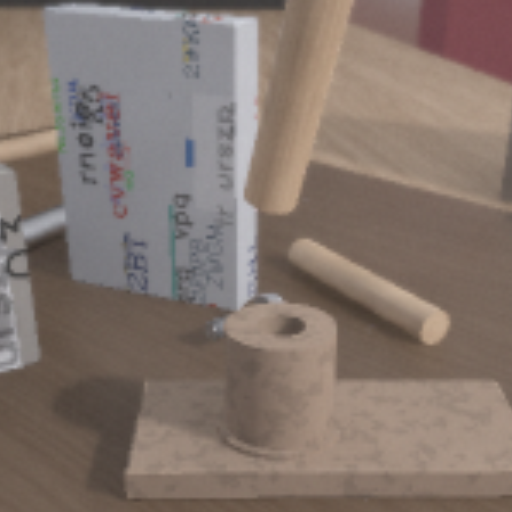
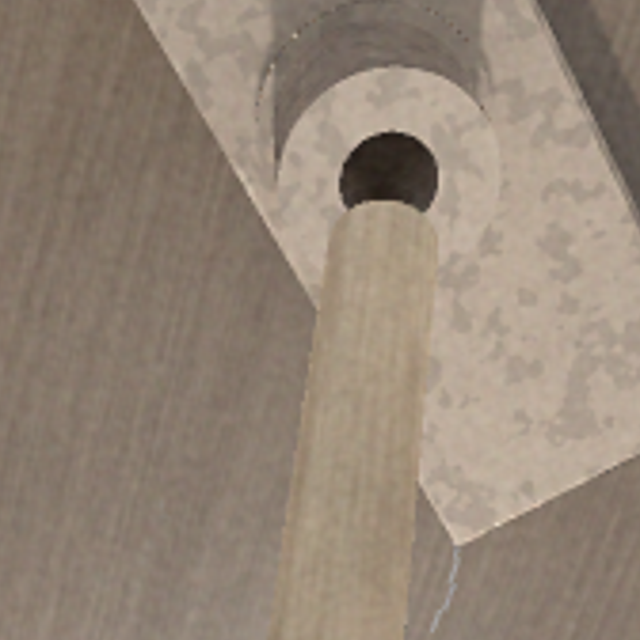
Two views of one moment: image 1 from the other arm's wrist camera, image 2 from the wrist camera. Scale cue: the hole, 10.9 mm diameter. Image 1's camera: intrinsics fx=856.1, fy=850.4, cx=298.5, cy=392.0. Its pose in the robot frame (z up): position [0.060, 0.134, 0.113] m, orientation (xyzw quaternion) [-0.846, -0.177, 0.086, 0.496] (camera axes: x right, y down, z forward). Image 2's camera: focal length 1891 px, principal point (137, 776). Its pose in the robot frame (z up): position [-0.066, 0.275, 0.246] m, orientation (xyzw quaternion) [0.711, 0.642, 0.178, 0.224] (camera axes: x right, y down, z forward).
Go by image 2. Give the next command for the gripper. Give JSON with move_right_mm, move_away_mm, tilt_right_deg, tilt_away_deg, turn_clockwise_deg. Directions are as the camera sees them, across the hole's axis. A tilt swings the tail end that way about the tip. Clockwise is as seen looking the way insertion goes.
{"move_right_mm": 2.2, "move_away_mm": 2.4, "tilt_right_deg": 12, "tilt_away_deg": -15, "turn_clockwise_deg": 0}
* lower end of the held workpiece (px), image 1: (269, 198)
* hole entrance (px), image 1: (281, 325)
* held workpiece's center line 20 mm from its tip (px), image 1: (293, 105)
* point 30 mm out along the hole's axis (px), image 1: (284, 188)
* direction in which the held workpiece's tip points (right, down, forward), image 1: [-0.24, 0.69, 0.68]
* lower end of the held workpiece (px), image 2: (383, 247)
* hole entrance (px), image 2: (389, 181)
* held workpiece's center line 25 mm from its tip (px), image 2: (362, 413)
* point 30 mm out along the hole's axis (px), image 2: (412, 268)
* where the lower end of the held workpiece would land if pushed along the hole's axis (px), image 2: (364, 167)
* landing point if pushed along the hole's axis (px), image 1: (268, 328)
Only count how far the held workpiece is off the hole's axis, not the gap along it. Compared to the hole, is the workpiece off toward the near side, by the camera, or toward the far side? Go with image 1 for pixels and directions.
Toward the near side, 1.7 mm.
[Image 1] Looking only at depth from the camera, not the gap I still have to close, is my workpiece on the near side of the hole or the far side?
It's on the near side.
